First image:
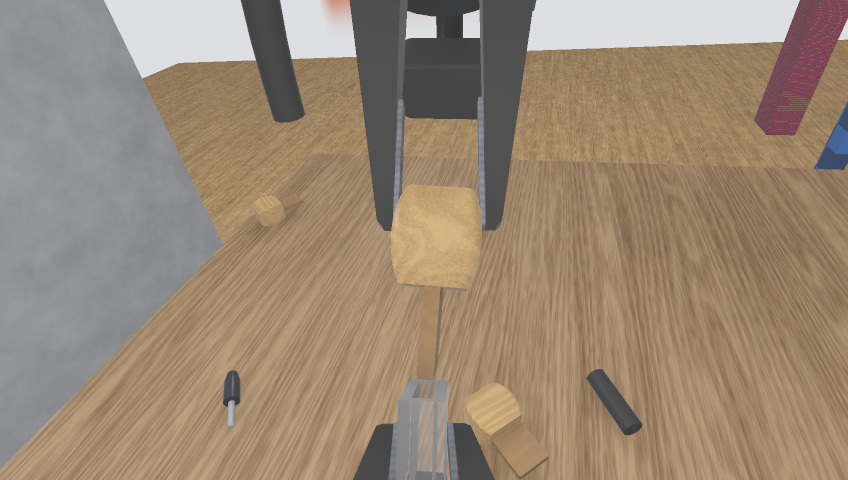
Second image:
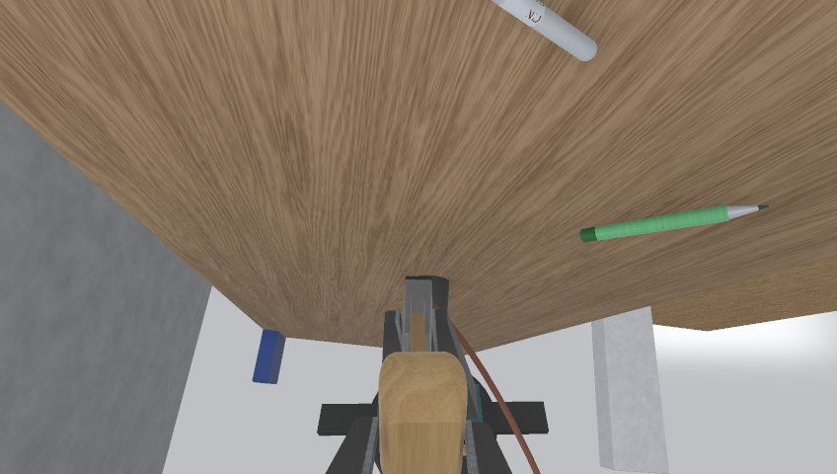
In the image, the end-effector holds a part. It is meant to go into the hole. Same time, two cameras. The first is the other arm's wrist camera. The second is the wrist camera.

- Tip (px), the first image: x=427, y=373
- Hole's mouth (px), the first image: x=426, y=389
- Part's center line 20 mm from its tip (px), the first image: x=434, y=294
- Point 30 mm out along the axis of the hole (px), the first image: x=429, y=264
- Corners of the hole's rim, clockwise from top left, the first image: x=420, y=380, x=438, y=381, x=434, y=398, x=411, y=397
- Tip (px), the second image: x=416, y=335
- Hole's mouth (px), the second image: x=416, y=344
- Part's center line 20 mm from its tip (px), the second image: x=419, y=377
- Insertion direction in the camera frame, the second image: [0.01, -0.39, 0.92]
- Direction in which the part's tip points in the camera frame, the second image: [-0.04, -0.39, 0.92]
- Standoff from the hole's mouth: 2.7 mm
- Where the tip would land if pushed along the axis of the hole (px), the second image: x=416, y=330
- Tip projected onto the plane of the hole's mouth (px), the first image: x=427, y=384
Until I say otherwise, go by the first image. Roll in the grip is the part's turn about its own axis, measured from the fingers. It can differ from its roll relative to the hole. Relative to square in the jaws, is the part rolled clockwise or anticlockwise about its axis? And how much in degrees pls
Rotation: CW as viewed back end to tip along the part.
0 degrees
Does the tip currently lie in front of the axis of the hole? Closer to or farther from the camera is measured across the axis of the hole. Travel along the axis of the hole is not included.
No
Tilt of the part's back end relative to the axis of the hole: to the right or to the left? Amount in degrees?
3 degrees right
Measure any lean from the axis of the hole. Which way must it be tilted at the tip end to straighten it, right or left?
right
